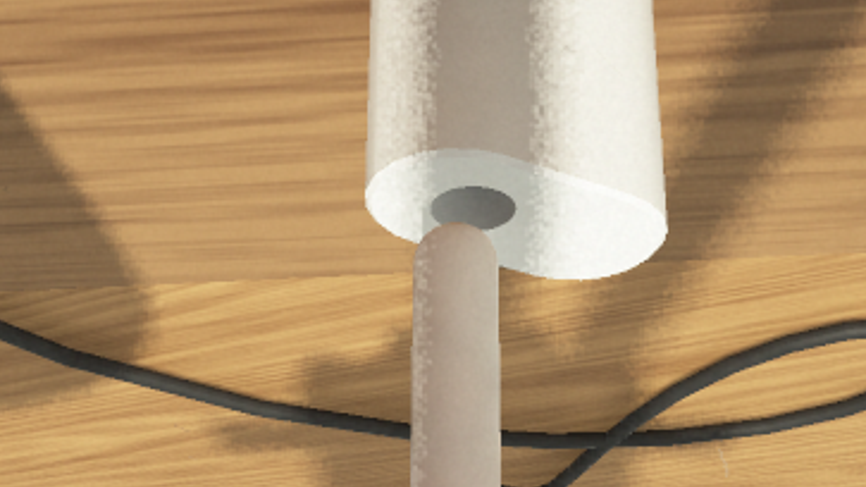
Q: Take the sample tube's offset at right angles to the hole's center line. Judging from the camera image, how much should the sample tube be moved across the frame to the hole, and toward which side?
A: 1.8 mm toward the right
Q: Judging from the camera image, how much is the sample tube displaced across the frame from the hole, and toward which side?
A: 1.8 mm toward the left
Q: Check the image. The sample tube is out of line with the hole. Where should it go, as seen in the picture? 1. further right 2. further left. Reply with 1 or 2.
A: 1
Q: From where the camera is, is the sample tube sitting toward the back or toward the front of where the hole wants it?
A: front
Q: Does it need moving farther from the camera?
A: Yes.
